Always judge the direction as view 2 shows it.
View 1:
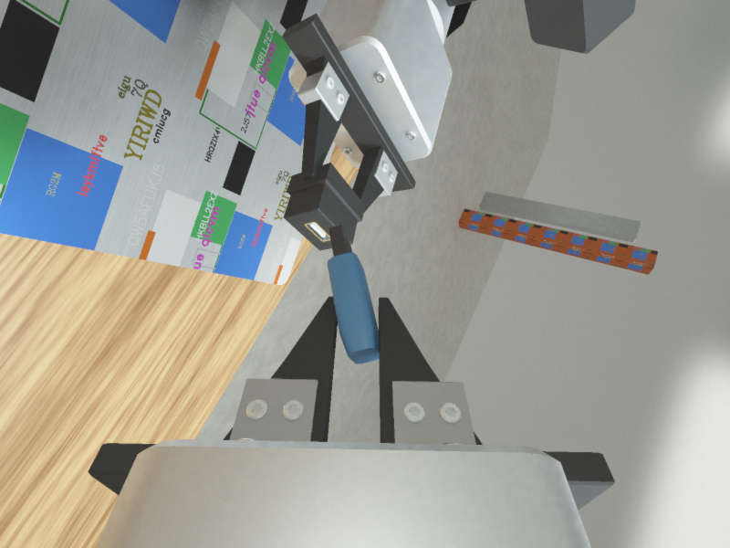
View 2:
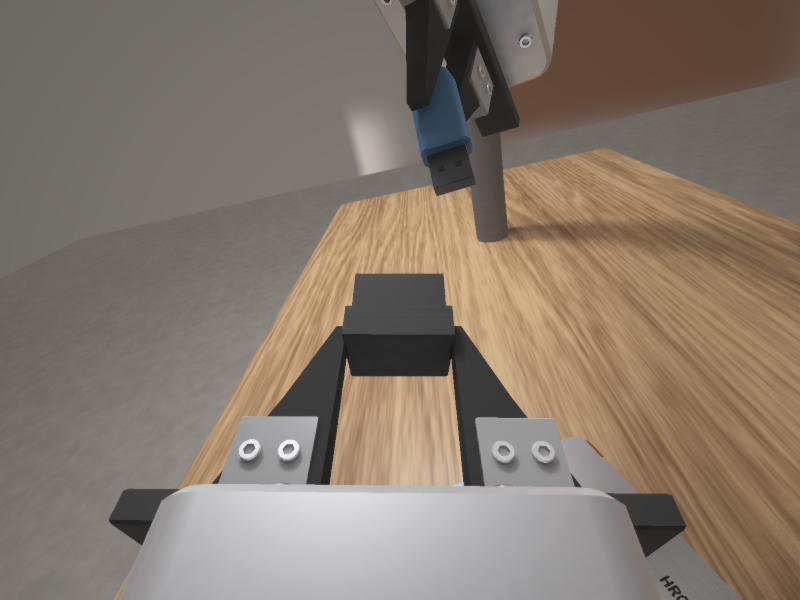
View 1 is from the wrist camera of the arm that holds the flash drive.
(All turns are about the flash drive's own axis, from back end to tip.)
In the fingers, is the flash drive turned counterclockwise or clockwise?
clockwise
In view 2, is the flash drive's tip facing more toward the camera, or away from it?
toward
